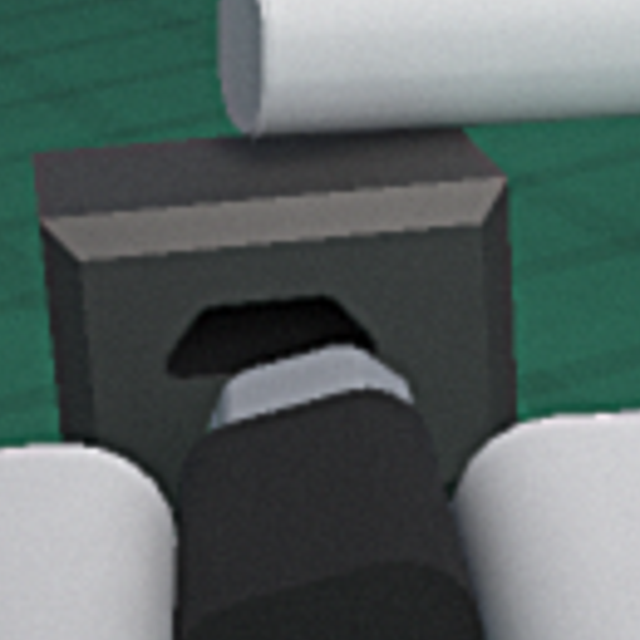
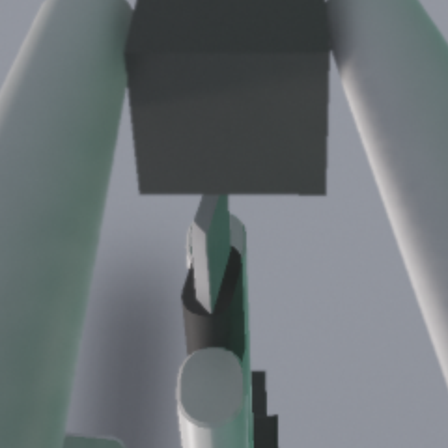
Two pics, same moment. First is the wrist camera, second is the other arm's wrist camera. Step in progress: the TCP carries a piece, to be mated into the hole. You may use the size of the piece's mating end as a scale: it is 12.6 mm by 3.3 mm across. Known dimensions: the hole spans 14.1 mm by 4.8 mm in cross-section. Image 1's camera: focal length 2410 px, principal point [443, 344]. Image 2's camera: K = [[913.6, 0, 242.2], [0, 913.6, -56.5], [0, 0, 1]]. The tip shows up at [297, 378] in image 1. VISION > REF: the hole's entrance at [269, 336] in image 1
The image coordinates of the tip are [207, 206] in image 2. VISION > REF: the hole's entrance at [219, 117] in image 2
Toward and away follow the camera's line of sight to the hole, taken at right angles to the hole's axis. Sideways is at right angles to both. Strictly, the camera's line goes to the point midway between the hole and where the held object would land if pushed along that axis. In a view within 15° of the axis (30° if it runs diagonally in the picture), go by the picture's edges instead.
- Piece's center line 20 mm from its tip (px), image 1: [310, 491]
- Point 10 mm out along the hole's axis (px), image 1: [287, 380]
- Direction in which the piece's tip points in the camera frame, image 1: [-0.09, -0.29, 0.95]
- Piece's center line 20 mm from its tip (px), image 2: [212, 286]
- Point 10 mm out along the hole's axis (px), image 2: [221, 170]
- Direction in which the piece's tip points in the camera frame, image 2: [-0.02, -0.82, -0.57]
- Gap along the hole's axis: 17.5 mm
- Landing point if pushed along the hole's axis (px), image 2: [201, 116]
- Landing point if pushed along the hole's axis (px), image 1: [265, 301]
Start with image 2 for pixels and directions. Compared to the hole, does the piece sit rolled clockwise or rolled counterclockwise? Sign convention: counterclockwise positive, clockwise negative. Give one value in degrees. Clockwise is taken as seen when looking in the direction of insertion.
+11.7
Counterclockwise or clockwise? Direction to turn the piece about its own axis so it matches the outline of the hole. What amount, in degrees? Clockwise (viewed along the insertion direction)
11.7° clockwise
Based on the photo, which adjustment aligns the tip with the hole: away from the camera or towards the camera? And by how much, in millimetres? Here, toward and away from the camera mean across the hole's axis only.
0.4 mm towards
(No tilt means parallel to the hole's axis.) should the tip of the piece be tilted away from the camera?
yes
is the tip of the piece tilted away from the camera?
no
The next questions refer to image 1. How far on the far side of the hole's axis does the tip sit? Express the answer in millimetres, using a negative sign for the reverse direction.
-2.4
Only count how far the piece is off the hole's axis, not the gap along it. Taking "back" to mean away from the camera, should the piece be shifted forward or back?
back
